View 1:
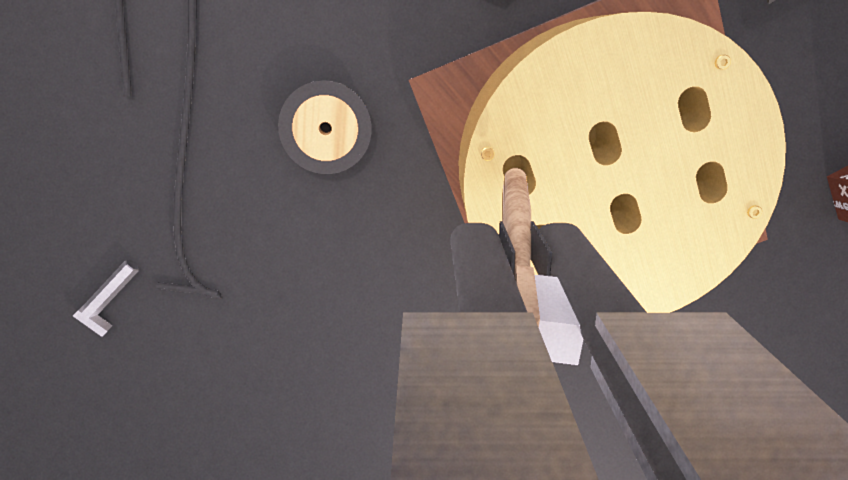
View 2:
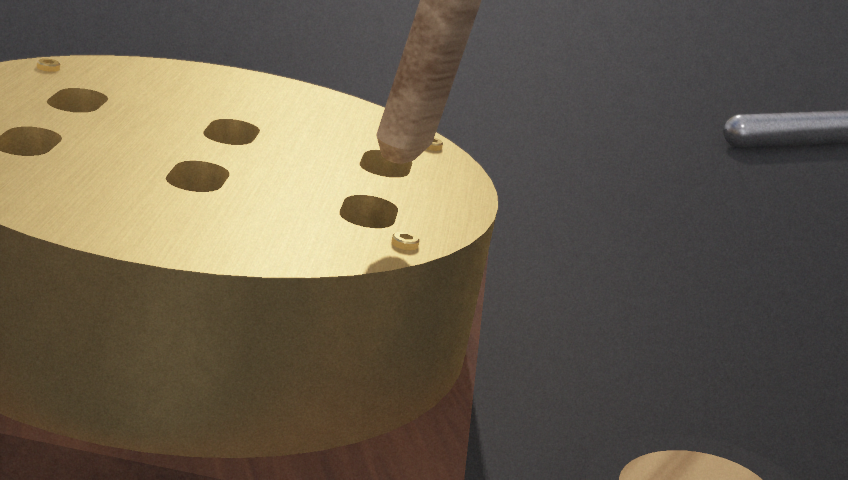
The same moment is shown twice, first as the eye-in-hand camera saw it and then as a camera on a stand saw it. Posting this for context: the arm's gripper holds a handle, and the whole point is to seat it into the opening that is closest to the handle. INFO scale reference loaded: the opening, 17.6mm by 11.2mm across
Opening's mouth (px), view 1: (519, 176)
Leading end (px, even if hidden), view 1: (513, 184)
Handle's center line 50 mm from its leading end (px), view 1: (517, 232)
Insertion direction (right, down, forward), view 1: [0.00, -0.33, 0.94]
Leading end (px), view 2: (398, 156)
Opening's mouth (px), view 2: (369, 211)
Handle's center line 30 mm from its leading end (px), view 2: (446, 12)
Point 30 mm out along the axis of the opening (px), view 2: (395, 67)
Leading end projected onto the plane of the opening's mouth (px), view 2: (387, 217)
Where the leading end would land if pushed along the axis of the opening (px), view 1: (508, 176)

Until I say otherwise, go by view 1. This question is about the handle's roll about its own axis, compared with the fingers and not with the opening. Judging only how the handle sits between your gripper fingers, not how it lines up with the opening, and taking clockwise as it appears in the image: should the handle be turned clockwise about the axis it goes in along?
No

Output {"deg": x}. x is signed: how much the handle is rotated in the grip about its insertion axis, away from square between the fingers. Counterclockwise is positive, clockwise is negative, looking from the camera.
{"deg": -4.0}

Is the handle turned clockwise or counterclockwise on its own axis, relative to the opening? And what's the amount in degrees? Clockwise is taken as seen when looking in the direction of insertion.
Clockwise, 25.8°

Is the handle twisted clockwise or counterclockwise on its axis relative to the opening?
Clockwise

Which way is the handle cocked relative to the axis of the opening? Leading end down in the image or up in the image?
Up

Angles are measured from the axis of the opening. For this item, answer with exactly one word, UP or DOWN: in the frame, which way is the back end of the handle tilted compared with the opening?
DOWN

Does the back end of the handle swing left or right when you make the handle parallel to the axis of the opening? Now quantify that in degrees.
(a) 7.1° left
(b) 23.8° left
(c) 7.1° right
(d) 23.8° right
c

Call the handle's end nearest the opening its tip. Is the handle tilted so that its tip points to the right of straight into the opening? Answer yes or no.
yes
